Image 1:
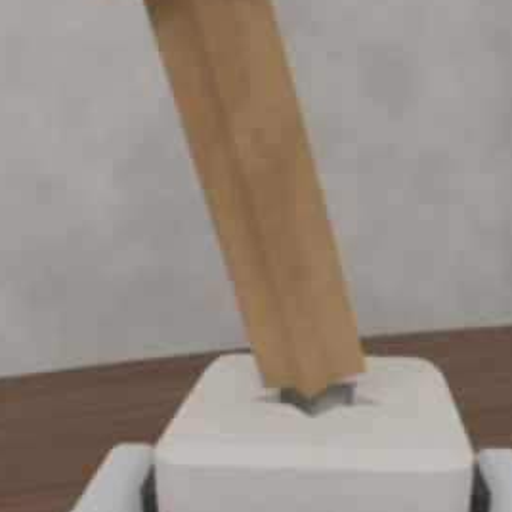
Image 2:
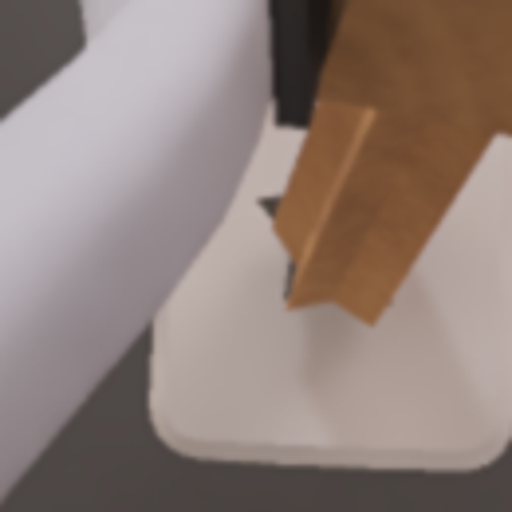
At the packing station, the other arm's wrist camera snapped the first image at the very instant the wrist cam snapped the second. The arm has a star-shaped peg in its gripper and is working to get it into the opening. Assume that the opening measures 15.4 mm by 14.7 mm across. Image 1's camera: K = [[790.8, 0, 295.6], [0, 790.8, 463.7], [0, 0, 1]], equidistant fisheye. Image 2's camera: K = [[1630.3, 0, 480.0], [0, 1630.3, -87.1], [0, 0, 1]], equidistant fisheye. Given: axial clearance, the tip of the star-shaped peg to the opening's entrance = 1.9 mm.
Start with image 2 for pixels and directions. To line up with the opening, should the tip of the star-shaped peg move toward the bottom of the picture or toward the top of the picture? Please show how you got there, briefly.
Tip at (337, 262), opening at (340, 230)
Gap along the axis ≈ 1.9 mm
Pushed straight in, it lands at (339, 265)
Its miss has a component of 35.5 px toward the bottom of the picture
Scale that way ≈ 11.31 px/mm
Offset = 35.5 / 11.31 = 3.1 mm
=> up
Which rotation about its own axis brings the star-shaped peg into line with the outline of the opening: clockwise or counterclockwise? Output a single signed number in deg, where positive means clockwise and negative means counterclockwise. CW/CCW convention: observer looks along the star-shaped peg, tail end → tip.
-6
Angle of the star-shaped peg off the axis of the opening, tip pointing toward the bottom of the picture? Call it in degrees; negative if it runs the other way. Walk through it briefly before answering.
Tip at (337, 262)
30 mm back along its center line: (407, 125)
If it were straight, that would be at (297, 203)
The difference has a component of 83.8 px toward the top of the picture
At about 14.28 px/mm, that's 83.8 / 14.28 = 5.9 mm
Its tail end leans asin(5.9 / 30) = 11° that way, so its tip points toward the bottom of the picture
=> 11
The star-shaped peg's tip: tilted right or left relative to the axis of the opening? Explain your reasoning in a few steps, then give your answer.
Tip at (337, 262)
30 mm back along its center line: (407, 125)
If it were straight, that would be at (297, 203)
The difference has a component of 106.2 px right
At about 14.54 px/mm, that's 106.2 / 14.54 = 7.3 mm
Its tail end leans asin(7.3 / 30) = 14° that way, so its tip points left
=> left
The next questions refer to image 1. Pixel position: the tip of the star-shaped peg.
(316, 372)
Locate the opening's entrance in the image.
(315, 395)
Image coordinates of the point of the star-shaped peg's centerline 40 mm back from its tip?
(220, 32)
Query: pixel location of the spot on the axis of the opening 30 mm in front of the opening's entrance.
(318, 127)
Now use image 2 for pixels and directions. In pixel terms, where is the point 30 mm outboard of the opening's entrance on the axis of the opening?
(302, 164)
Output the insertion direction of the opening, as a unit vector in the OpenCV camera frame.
[0.00, 0.34, 0.94]
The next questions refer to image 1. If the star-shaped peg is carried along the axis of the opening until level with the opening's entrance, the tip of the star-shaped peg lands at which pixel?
(316, 388)
